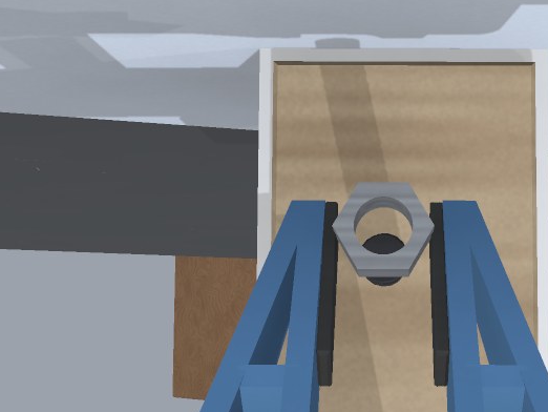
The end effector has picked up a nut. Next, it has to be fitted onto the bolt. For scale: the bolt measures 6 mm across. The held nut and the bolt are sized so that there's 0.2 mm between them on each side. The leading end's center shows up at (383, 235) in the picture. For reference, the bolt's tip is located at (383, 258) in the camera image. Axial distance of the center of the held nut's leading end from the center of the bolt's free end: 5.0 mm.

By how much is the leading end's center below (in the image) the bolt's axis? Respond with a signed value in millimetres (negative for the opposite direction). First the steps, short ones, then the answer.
Leading end at (383, 235), bolt at (383, 258)
Gap along the axis ≈ 5.0 mm
Pushed straight on, it lands at (384, 237)
Its miss has a component of 20.3 px toward the top of the picture
Scale that way ≈ 8.55 px/mm
Offset = 20.3 / 8.55 = 2.4 mm
Answer: -2.4

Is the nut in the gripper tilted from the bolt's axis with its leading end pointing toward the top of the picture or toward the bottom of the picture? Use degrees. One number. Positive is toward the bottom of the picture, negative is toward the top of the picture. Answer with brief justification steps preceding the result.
Leading end at (383, 235)
10 mm back along its center line: (382, 215)
If it were straight, that would be at (383, 229)
The difference has a component of 14.2 px toward the top of the picture
At about 9.57 px/mm, that's 14.2 / 9.57 = 1.5 mm
Its tail end leans asin(1.5 / 10) = 9° that way, so its leading end points toward the bottom of the picture
Answer: 9

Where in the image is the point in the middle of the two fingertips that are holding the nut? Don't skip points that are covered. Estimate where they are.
(383, 217)

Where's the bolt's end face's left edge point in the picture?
(358, 258)

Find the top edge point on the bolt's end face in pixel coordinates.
(383, 233)

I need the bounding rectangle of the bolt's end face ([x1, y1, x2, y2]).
[359, 233, 407, 282]

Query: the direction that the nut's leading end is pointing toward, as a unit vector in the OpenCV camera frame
[0.00, 0.25, 0.97]

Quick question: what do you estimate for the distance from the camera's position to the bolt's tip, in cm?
13.6 cm

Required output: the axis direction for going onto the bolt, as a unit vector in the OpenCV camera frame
[-0.01, 0.10, 0.99]

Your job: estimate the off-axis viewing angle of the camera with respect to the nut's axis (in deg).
12

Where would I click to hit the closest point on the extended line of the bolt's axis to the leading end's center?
(383, 256)

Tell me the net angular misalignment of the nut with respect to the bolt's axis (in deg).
9
